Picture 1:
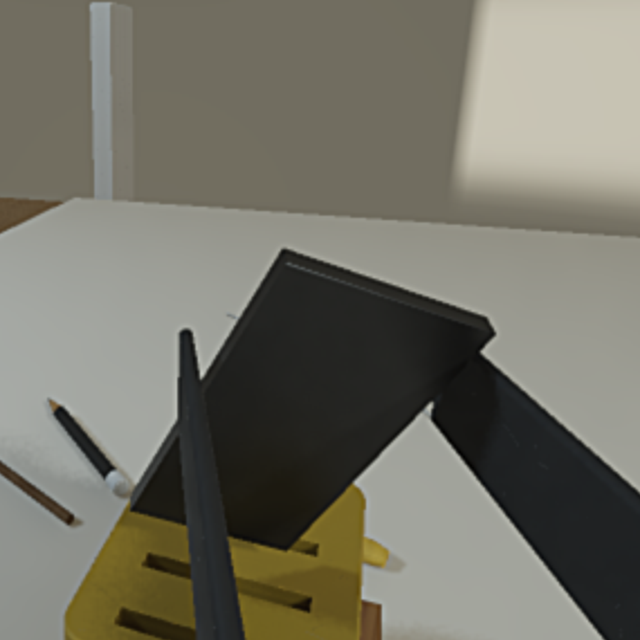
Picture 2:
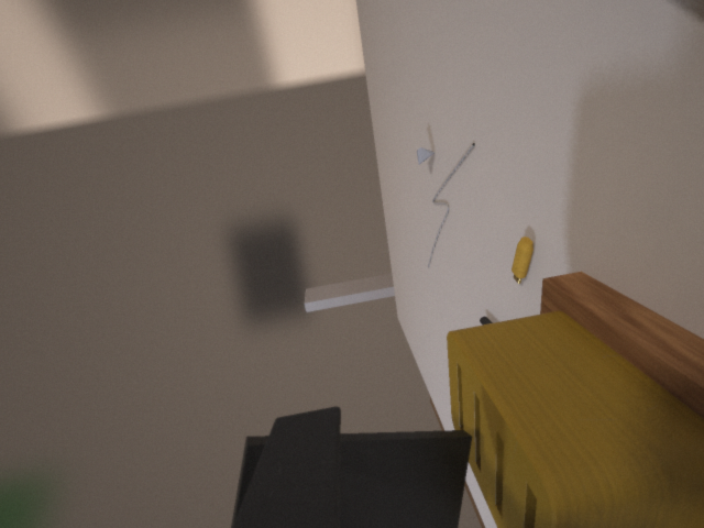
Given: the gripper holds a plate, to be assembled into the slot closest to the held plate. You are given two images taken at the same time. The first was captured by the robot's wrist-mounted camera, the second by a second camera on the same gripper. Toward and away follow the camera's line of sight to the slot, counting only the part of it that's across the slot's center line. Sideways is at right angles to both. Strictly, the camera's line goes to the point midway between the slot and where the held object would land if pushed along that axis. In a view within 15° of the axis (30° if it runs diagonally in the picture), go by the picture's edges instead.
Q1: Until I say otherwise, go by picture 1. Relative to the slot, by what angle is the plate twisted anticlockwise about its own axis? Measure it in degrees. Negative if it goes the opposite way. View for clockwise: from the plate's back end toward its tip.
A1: 20
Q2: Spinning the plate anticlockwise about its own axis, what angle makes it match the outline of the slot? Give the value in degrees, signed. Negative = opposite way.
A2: -20
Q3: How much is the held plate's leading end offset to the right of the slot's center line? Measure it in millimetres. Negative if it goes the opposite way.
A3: -5
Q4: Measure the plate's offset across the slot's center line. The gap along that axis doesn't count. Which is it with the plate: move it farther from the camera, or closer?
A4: Move it closer to the camera, 3 mm.
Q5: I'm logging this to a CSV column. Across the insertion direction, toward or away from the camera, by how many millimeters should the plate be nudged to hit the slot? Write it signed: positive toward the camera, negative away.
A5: 3
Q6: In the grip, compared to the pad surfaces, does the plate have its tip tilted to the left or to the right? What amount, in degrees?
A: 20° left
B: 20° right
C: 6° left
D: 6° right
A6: A
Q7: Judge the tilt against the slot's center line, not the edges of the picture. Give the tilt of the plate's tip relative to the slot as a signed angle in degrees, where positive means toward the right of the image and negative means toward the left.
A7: -22°
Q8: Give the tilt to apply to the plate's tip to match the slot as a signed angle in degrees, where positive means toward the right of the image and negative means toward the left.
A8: +22°
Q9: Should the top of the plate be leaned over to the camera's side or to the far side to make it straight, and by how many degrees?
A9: To the far side, 18 degrees.
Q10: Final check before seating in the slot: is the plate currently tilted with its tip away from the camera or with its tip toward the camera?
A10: It is tilted with its tip 18° away from the camera.
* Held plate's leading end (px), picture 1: (209, 523)
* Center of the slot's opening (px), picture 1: (224, 580)
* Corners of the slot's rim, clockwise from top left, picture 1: (148, 551), (311, 596), (309, 612), (142, 565)
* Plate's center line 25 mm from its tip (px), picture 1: (248, 473)
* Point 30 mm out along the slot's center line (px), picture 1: (228, 487)
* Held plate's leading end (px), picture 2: (459, 487)
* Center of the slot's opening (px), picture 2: (499, 476)
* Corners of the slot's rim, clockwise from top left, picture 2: (496, 430), (503, 442), (501, 518), (495, 504)
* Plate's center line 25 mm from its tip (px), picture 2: (408, 493)
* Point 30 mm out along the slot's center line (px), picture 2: (426, 490)
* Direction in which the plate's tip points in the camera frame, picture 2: [0.92, 0.16, 0.36]
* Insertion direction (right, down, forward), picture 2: [0.98, -0.18, 0.02]
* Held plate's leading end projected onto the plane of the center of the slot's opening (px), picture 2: (496, 480)
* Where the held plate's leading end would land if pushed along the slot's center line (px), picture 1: (207, 570)
